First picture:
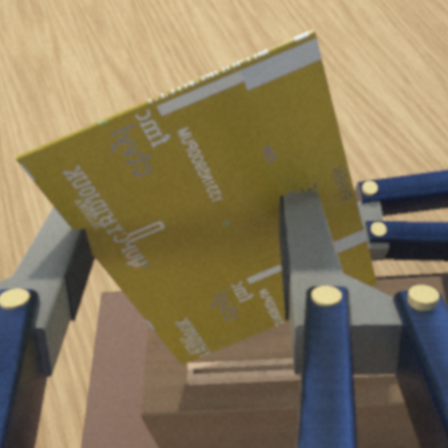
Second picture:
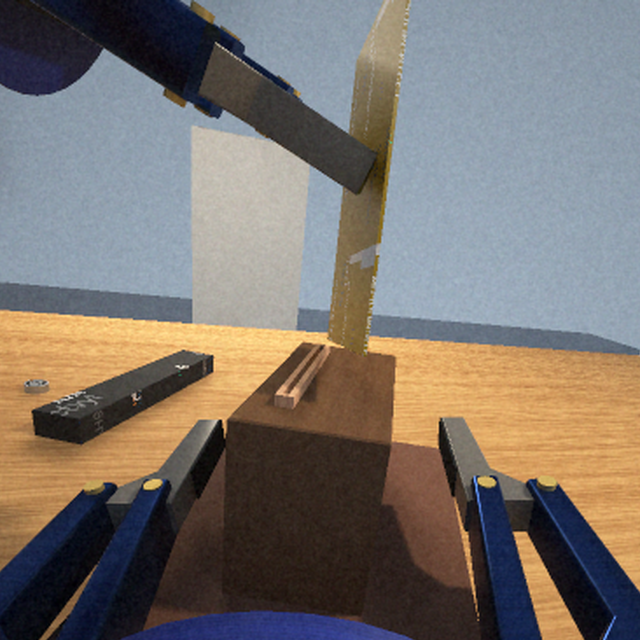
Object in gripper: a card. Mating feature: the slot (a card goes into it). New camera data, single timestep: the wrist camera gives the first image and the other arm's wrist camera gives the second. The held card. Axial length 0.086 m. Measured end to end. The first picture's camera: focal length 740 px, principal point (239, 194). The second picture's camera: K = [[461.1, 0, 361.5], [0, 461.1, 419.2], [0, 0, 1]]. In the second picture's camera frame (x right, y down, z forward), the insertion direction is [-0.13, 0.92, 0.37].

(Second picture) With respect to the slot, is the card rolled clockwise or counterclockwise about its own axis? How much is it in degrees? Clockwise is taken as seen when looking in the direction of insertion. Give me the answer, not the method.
Counterclockwise, 17°
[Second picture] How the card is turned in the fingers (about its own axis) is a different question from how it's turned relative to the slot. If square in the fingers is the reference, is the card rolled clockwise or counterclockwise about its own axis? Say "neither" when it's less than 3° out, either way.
Counterclockwise
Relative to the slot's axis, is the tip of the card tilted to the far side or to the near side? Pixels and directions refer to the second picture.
Near side
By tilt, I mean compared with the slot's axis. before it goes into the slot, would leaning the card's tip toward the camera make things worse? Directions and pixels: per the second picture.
yes
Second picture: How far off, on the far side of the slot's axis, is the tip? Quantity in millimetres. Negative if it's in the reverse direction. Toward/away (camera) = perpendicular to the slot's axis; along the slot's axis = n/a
3.4
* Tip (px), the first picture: (279, 323)
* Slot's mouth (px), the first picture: (300, 366)
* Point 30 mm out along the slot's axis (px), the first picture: (294, 307)
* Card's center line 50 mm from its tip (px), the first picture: (224, 215)
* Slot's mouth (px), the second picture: (307, 365)
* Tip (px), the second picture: (343, 346)
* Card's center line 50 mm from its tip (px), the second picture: (363, 162)
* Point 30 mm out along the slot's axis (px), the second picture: (318, 257)
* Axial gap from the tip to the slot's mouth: 5.9 mm
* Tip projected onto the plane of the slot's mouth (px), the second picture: (340, 365)
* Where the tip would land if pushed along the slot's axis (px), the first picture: (280, 334)
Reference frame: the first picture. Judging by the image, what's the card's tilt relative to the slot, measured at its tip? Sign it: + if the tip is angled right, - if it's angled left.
9°
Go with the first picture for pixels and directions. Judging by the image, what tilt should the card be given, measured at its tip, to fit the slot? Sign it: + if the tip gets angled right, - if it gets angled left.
-9°
